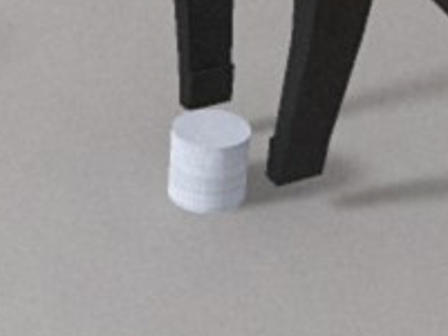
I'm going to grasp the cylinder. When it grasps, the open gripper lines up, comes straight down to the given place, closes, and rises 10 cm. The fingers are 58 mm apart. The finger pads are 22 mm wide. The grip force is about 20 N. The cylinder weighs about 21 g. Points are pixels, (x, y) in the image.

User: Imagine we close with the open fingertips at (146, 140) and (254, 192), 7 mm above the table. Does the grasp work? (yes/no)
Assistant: yes
